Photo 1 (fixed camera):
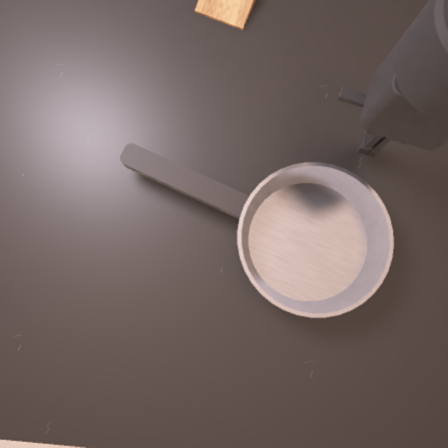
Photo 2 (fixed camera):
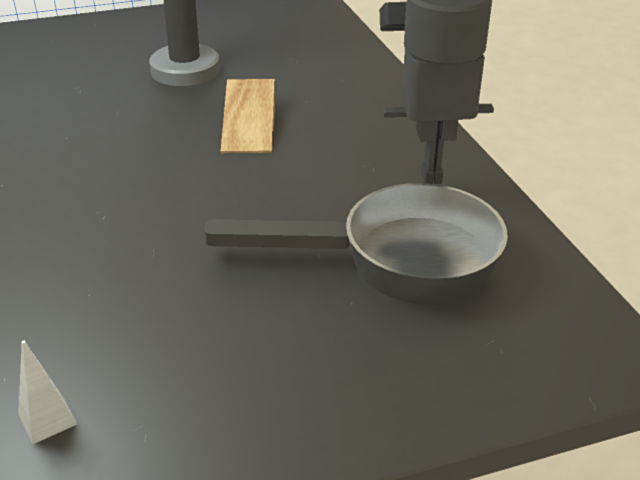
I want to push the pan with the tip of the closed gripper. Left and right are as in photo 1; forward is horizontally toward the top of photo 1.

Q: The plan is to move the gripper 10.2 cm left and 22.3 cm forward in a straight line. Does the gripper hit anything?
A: Yes
